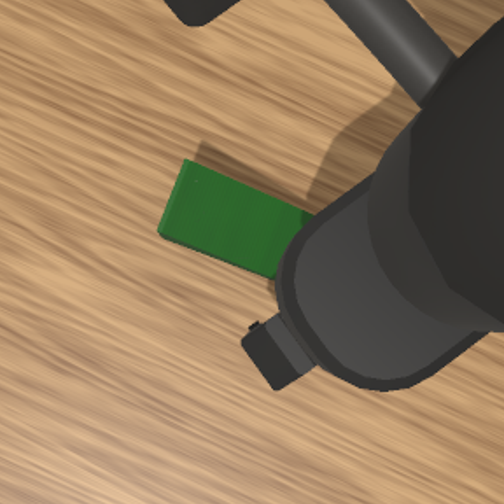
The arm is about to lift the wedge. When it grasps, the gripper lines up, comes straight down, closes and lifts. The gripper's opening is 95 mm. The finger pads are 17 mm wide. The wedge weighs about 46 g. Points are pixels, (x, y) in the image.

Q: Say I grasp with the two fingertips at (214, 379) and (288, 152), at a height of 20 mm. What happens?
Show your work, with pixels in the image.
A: Way in: clear.
The fingers overlap it by 6 mm from their tips.
Width at the pads: 30 mm
Once gripped, the pads press on it about 5° from head-on.
Weight: about 46 g
Center of mass: (241, 227), 7 mm horizontally from the middle of where it's gripped
The pads can hold that.
Answer: It's held firmly, and lifts cleanly.
